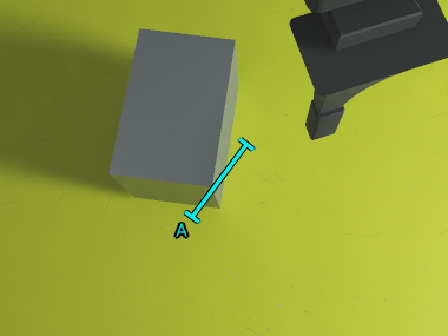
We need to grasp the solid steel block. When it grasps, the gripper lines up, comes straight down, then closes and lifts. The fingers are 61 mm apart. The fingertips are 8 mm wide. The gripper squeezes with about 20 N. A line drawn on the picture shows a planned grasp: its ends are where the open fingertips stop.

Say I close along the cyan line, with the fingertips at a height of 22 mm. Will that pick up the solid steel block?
No
